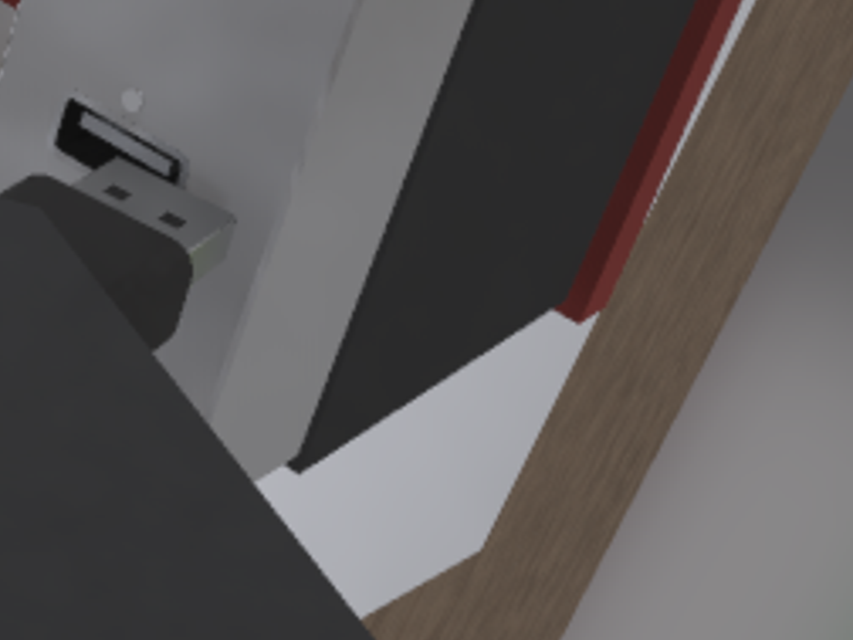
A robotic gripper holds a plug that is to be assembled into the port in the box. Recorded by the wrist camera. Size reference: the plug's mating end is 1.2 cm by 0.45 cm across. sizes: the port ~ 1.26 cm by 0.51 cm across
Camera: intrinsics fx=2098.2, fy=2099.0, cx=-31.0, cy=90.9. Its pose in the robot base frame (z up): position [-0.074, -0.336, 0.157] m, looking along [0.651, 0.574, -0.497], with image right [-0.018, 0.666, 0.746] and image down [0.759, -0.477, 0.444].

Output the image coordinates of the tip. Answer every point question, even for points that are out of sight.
(170, 207)
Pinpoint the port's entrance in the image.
(116, 154)
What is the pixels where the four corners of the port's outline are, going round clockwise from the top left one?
(68, 95), (183, 162), (166, 214), (53, 146)
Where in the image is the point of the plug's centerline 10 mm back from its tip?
(112, 247)
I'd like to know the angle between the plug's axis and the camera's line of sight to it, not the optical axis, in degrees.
34°
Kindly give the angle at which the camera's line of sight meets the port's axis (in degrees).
37°
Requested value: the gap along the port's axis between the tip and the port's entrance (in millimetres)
1.8 mm
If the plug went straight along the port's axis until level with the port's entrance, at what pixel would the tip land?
(182, 203)
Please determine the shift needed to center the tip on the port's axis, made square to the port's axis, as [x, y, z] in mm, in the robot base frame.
[-0.8, 0.3, -7.4]
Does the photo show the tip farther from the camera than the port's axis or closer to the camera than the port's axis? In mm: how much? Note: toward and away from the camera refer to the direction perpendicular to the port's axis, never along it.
Closer, 4.5 mm
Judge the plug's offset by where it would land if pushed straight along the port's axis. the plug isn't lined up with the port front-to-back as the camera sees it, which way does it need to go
back, away from the camera
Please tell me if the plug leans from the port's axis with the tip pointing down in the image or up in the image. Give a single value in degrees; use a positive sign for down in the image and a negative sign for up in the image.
-6
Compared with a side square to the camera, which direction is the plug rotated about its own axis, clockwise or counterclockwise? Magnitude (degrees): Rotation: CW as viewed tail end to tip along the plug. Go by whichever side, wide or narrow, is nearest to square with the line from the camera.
Counterclockwise, 34°
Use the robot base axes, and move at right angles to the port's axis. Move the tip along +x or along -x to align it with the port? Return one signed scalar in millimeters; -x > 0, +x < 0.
0.8
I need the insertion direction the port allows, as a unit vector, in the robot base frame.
[0.34, 0.94, 0.00]
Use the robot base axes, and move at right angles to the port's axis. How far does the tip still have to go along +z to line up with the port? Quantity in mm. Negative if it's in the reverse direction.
-7.4
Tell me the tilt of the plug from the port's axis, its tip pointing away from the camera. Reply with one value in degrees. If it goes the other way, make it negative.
2
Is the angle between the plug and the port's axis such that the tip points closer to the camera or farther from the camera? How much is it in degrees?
Farther, 2°
